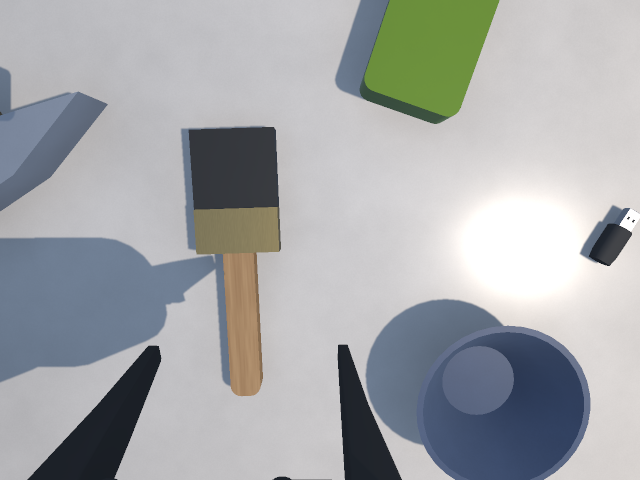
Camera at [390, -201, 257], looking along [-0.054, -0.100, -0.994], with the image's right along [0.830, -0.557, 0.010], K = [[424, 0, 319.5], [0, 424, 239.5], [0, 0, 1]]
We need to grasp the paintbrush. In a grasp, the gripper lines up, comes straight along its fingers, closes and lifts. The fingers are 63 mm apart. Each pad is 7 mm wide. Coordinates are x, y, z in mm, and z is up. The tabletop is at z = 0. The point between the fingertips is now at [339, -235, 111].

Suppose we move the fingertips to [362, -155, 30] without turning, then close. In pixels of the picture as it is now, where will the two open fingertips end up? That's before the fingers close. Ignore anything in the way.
[160, 147] and [280, 147]

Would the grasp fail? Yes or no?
Yes
